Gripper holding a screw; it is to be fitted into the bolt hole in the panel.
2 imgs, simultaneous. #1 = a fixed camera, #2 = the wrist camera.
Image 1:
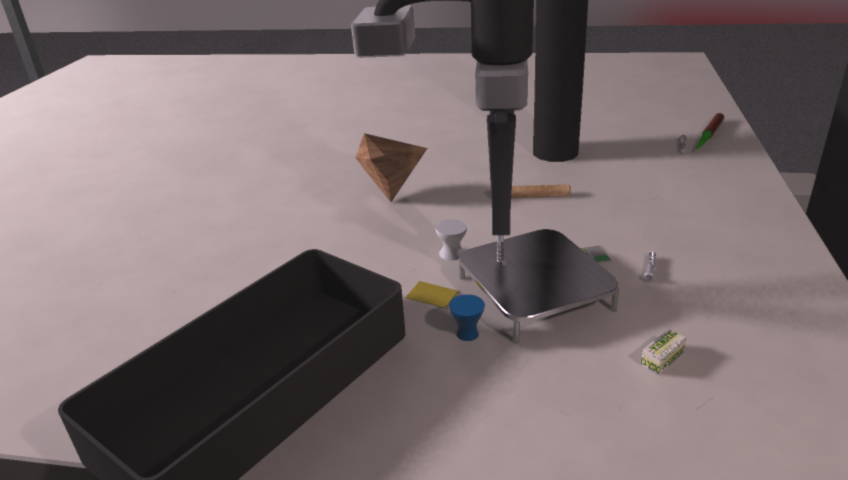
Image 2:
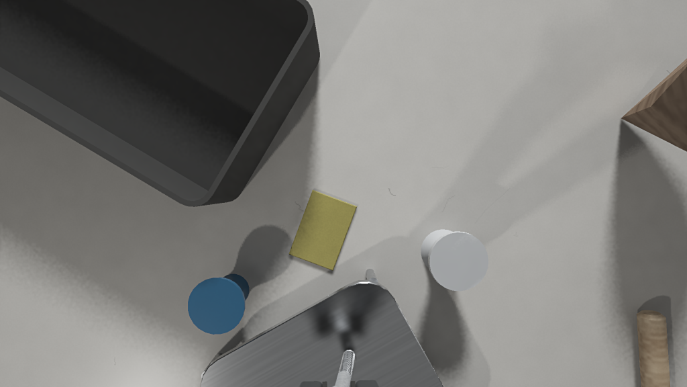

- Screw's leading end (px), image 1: (500, 259)
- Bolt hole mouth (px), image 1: (503, 262)
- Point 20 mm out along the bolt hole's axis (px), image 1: (503, 242)
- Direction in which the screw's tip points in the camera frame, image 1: [0.08, 0.78, 0.62]
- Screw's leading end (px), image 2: (349, 355)
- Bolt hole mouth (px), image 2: (349, 358)
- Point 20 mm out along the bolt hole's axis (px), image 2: (350, 379)
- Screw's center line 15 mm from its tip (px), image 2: (345, 370)
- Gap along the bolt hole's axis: 2.9 mm
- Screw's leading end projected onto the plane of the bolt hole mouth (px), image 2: (349, 352)
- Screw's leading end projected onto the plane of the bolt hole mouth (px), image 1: (500, 262)
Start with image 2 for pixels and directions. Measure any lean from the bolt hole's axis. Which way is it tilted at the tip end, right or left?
right
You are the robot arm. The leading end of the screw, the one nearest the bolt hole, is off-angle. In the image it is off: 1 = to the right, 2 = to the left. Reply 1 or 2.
1
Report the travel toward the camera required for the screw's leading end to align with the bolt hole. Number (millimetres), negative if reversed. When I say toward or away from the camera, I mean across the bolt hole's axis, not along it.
-2.6
